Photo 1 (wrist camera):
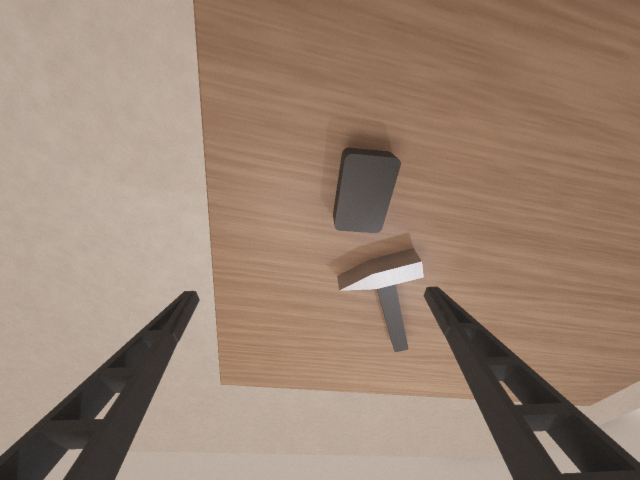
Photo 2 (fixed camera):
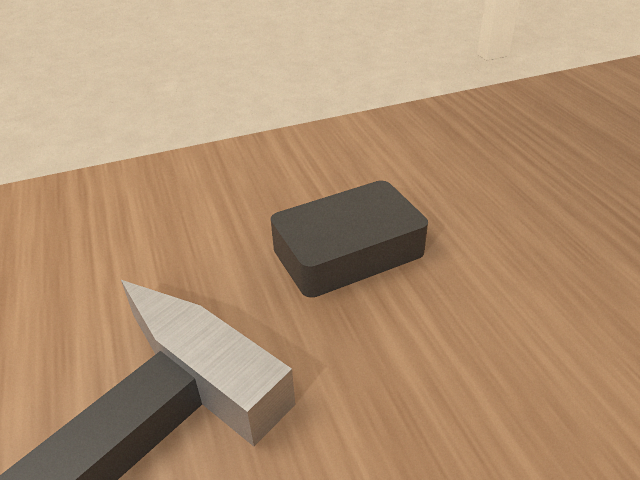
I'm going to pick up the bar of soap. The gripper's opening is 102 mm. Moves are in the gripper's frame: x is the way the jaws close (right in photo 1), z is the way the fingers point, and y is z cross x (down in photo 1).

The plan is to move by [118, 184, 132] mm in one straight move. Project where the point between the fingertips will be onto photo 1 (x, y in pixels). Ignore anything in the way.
[399, 312]

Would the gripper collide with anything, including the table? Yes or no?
No

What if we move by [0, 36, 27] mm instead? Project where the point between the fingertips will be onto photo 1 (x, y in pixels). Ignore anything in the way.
[313, 299]

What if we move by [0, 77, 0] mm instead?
[314, 377]

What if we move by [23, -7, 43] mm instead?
[350, 229]

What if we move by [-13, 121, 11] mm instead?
[298, 390]
